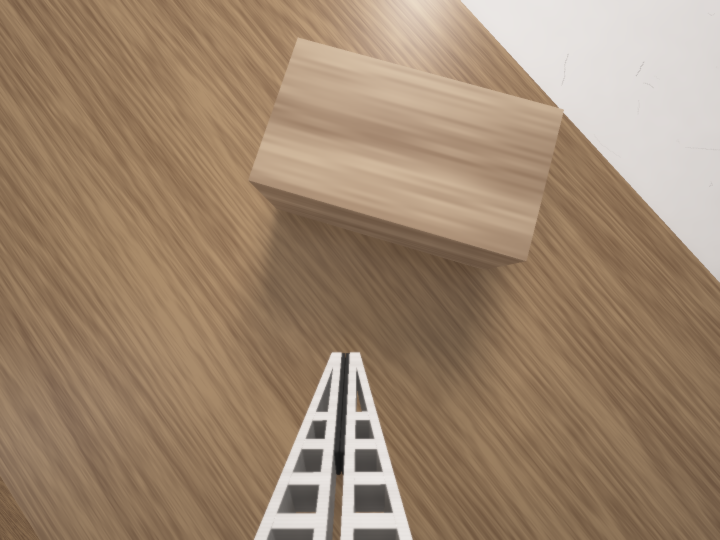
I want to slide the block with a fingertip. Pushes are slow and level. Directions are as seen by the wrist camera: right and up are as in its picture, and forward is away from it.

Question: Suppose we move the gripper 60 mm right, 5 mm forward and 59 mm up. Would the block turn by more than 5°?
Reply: Yes
